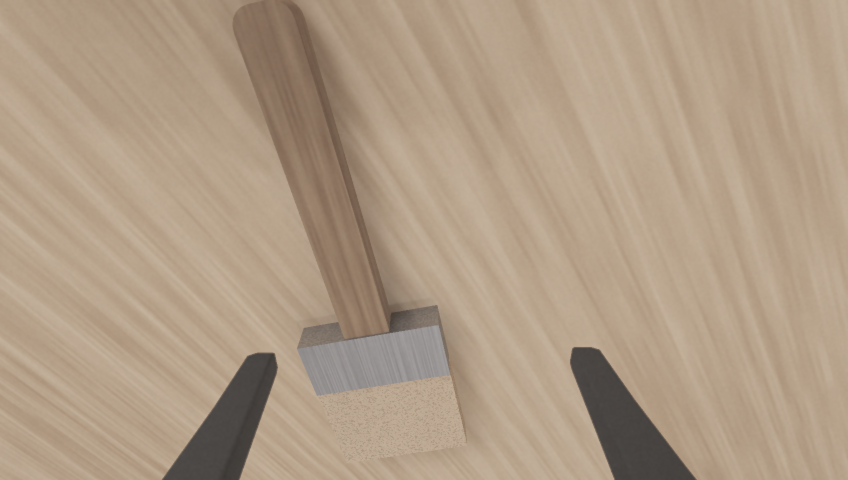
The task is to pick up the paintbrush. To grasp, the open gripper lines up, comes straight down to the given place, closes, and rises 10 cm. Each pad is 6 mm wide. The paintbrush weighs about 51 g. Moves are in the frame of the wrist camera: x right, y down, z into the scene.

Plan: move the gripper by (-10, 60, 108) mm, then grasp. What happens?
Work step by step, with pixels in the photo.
Open fingertips: (328, 431) and (478, 429)
Their height above the table: 6 mm
Way in: clear.
The fingers overlap it by 6 mm from their tips.
Width at the pads: 57 mm
Once gripped, the pads press on it about 10° from head-on.
Weight: about 51 g
Center of mass: (368, 326), 62 mm horizontally from the middle of where it's gripped
The pads can hold that.
Answer: It's held firmly, and lifts cleanly.
